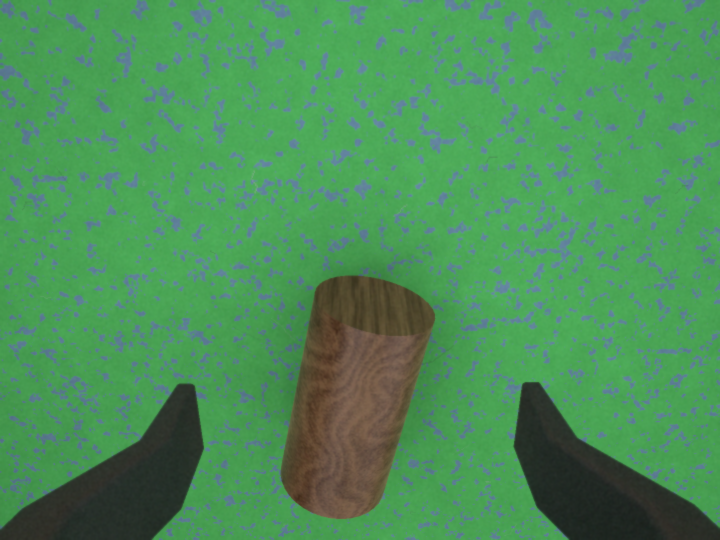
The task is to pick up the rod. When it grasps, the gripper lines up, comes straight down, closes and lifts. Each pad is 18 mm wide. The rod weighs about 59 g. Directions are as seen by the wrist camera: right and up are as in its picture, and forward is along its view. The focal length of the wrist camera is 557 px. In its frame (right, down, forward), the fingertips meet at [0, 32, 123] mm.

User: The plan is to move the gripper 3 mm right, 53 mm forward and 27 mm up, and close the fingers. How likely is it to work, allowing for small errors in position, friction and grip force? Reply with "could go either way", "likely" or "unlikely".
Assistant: unlikely

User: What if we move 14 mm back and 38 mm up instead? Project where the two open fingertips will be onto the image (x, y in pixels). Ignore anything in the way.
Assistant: [178, 239] and [538, 238]

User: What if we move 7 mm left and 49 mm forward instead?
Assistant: [224, 375] and [451, 374]
